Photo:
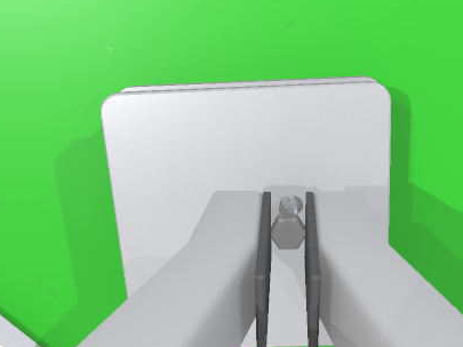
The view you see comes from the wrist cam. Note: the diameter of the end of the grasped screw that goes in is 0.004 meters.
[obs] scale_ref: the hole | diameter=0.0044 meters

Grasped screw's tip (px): (288, 203)
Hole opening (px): (293, 205)
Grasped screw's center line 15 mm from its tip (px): (288, 228)
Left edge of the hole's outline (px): (283, 205)
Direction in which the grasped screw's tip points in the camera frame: [0.02, -0.32, 0.95]
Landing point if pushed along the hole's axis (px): (288, 202)

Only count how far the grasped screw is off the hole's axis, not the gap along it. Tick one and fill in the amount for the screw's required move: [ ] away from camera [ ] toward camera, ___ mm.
Away from camera, 0.7 mm

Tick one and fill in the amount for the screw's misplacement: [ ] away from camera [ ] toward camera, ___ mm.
Toward camera, 0.7 mm

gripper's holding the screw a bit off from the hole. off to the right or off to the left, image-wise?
to the left
